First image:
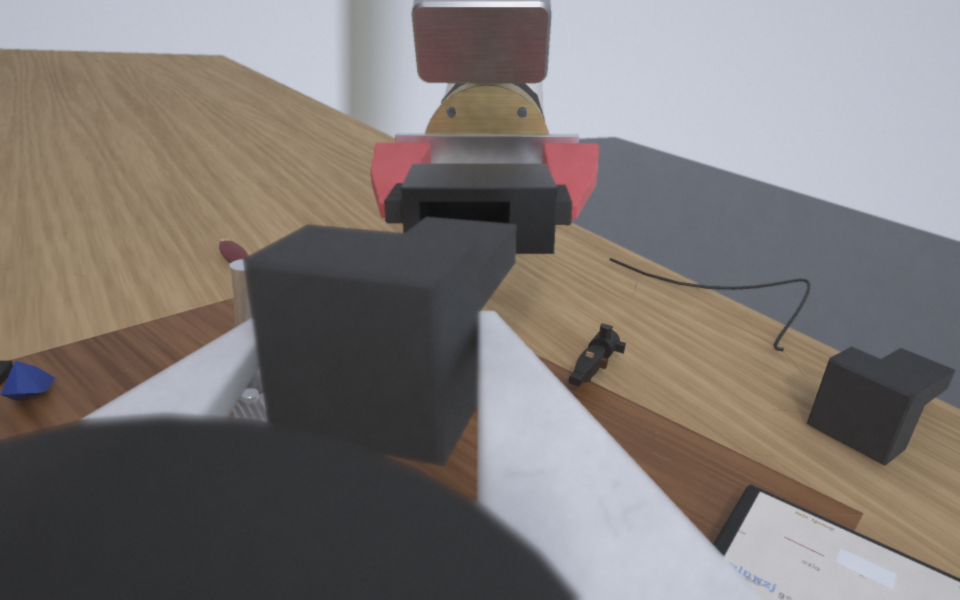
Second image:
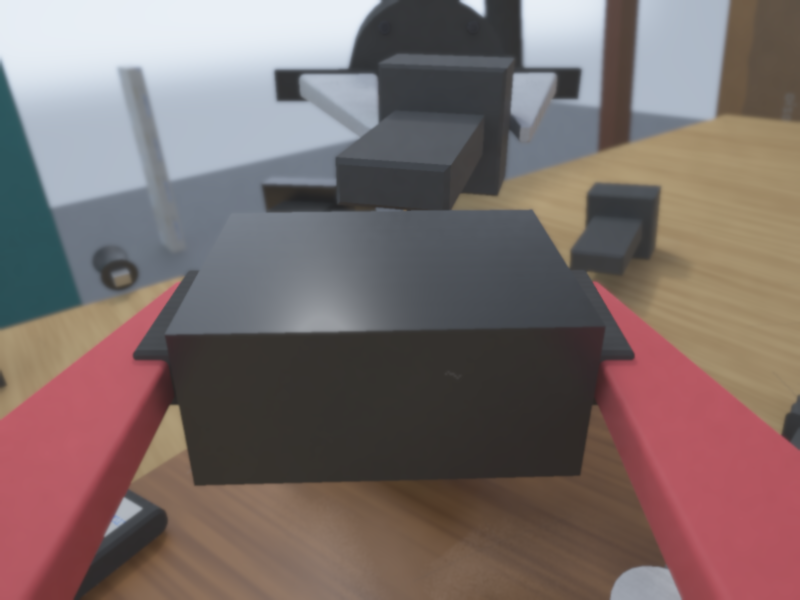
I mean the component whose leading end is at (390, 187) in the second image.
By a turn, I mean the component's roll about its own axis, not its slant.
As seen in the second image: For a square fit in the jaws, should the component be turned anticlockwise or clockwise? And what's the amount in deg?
0°

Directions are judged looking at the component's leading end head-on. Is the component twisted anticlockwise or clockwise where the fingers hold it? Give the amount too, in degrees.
0°

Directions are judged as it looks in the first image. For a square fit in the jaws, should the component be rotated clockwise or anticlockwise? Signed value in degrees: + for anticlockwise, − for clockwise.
0
